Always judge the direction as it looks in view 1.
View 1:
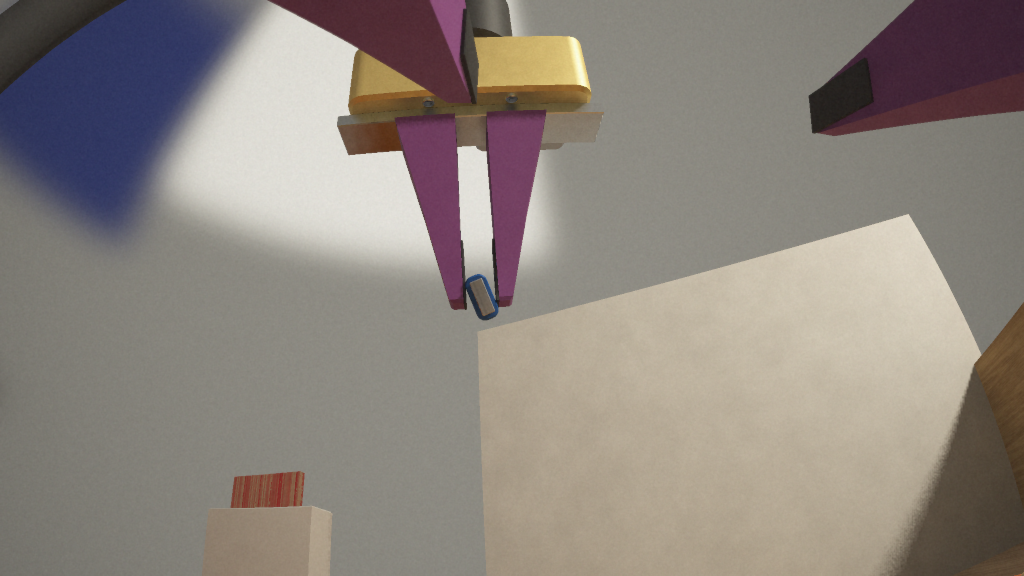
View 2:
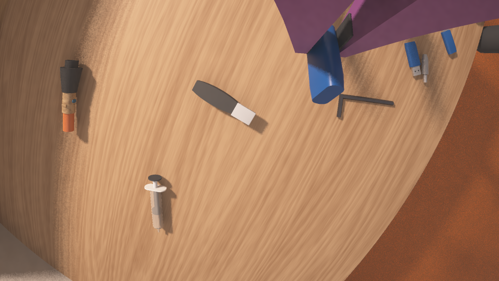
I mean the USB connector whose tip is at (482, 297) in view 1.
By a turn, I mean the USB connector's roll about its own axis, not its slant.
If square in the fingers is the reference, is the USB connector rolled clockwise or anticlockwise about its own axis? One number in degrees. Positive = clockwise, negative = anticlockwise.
-19

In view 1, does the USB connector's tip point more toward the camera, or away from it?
Toward
